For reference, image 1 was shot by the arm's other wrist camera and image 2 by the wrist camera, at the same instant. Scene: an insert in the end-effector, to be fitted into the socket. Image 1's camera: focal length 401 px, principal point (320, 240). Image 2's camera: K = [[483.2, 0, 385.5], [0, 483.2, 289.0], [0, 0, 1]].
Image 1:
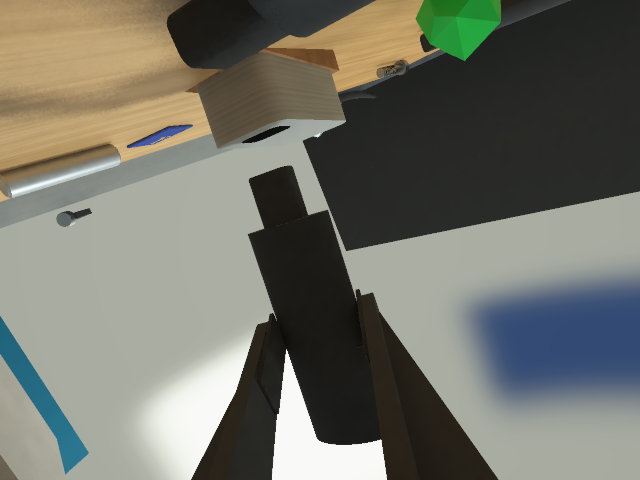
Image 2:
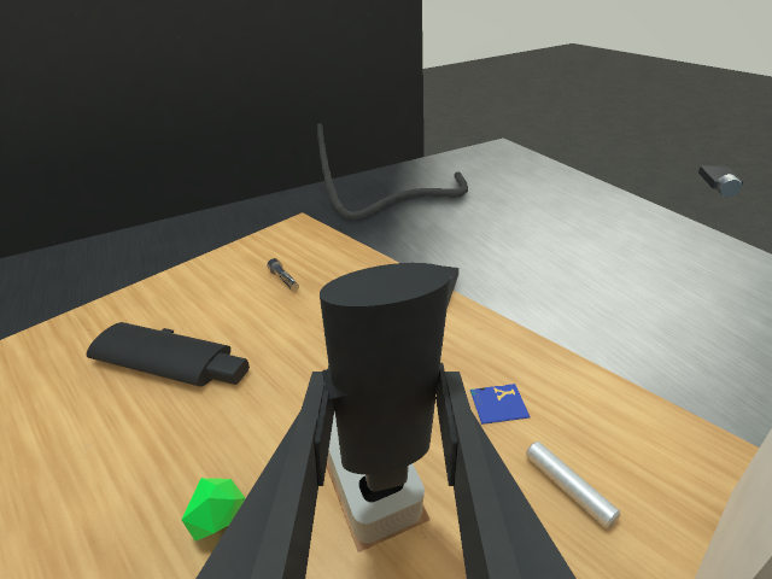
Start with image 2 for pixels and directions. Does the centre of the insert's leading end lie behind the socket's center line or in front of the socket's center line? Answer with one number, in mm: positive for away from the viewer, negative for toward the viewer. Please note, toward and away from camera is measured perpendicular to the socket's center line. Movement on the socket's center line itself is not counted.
-3.0
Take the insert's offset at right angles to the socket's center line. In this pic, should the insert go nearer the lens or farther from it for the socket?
Farther
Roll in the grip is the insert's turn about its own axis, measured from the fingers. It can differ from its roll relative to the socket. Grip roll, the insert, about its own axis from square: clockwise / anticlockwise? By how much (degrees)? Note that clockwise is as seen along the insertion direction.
Anticlockwise, 14 deg
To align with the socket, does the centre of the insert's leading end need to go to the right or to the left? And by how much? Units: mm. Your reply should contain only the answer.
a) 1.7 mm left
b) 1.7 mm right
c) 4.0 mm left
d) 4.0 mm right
a
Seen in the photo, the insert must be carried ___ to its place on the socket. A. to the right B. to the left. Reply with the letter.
B
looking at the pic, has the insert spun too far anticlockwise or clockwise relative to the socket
clockwise
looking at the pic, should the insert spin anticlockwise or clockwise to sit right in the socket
anticlockwise
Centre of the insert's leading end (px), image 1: (270, 172)
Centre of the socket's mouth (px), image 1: (265, 134)
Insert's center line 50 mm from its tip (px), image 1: (320, 325)
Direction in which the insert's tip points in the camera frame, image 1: [-0.30, -0.95, -0.11]
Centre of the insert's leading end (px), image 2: (386, 477)
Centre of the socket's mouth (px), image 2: (381, 483)
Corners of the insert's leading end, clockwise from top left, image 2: (365, 471), (401, 462), (408, 483), (370, 493)
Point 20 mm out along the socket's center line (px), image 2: (380, 456)
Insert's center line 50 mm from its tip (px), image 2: (386, 389)
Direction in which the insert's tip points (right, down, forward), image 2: [0.00, 0.72, 0.69]
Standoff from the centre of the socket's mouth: 11.4 mm
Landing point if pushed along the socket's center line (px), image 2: (386, 492)
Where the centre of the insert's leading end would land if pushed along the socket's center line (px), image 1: (258, 135)
